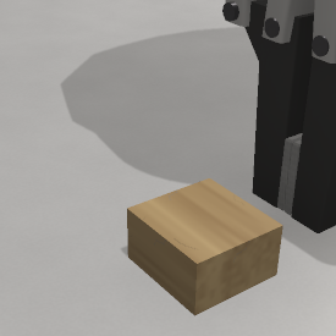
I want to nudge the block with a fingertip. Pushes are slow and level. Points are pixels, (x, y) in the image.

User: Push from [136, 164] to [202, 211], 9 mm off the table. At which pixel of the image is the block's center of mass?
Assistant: [202, 241]

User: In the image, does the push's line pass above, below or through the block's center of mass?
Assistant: Above it

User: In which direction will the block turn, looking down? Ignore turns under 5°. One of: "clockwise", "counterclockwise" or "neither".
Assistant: clockwise
